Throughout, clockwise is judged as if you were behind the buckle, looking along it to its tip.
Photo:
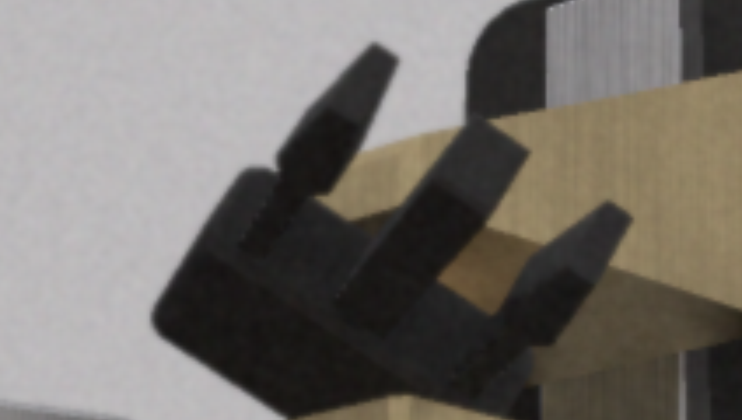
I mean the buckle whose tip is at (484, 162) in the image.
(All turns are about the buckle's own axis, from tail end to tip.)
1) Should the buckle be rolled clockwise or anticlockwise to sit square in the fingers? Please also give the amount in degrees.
clockwise, 27.0 degrees
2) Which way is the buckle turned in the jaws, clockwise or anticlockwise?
anticlockwise
